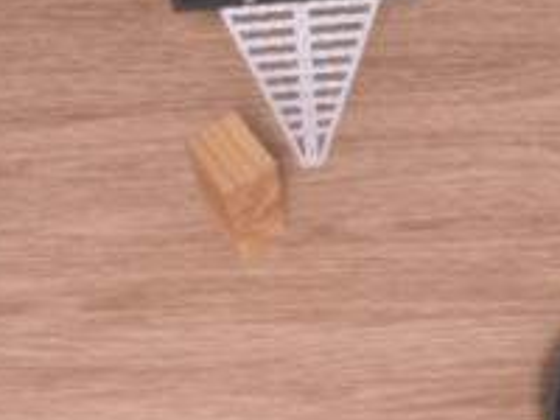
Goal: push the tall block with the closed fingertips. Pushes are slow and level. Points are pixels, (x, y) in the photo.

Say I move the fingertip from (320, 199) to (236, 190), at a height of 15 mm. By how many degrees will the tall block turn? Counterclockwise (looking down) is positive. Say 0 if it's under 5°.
36
